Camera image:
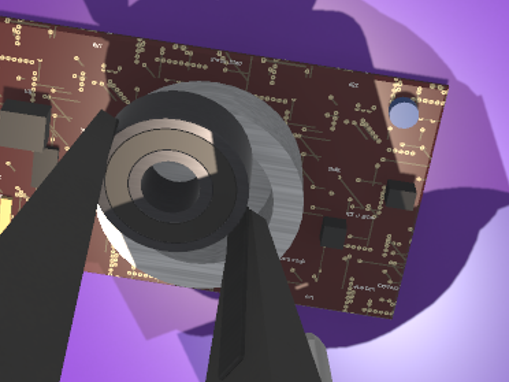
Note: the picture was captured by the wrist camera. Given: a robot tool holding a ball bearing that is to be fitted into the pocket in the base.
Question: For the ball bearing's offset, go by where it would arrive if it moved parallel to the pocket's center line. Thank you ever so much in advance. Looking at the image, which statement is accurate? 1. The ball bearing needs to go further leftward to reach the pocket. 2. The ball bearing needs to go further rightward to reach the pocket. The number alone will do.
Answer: 2

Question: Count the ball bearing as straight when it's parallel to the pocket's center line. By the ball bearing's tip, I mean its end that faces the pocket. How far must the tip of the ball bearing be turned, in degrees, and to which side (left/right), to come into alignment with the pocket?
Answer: 1.9 degrees, left

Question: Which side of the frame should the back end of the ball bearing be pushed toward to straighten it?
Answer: Right

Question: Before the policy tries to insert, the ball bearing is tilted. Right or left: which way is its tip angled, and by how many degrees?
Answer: Right, 1.9 degrees

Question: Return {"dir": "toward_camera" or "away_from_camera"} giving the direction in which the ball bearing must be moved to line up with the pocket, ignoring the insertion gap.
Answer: {"dir": "away_from_camera"}
